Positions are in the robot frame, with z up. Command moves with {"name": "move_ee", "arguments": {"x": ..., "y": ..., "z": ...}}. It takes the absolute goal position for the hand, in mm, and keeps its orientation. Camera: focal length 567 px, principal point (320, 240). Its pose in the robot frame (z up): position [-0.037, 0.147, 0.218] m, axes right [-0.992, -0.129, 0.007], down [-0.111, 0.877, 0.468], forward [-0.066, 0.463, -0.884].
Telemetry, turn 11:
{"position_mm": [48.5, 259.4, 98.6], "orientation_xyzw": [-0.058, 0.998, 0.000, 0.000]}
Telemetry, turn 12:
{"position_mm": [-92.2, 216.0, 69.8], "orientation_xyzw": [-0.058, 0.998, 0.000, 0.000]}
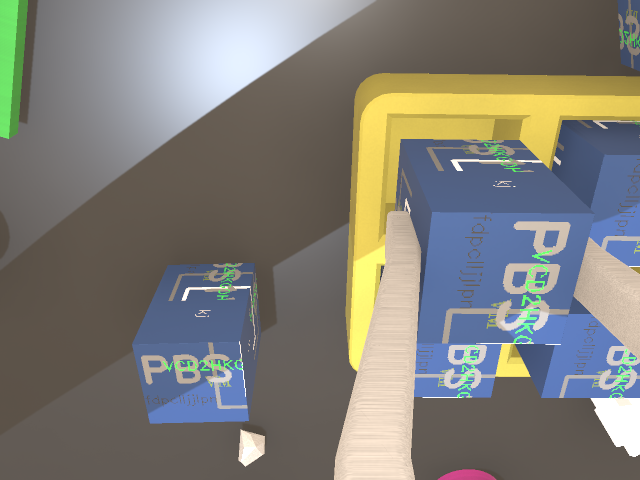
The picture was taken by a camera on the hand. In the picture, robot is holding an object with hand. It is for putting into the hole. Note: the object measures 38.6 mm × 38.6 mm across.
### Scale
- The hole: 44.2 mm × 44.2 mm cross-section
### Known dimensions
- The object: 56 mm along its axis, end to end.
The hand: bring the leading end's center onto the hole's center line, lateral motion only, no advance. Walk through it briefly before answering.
Now at [-92.2, 216.0, 69.8]
Move by [-1.0, -1.1, 0.0]
x: -92.2 - 1.0 = -93.2
y: 216.0 - 1.1 = 214.9
z: 69.8 + 0.0 = 69.8
So: {"name": "move_ee", "arguments": {"x": -93.2, "y": 214.9, "z": 69.8}}
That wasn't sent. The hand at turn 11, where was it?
[48.5, 259.4, 98.6]
